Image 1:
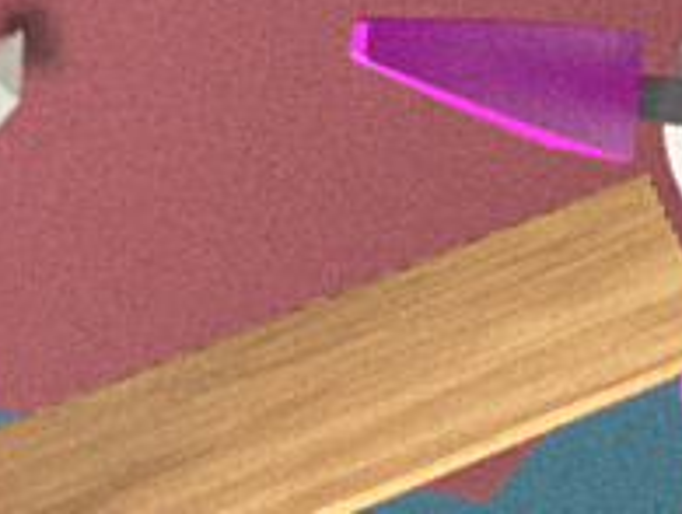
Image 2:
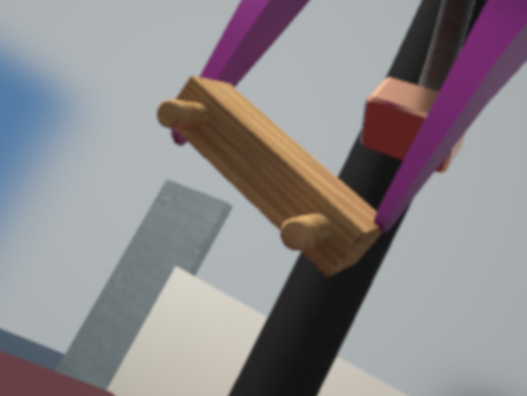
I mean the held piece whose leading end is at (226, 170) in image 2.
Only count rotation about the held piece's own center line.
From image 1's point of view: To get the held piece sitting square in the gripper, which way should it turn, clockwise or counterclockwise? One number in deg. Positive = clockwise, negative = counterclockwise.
+20
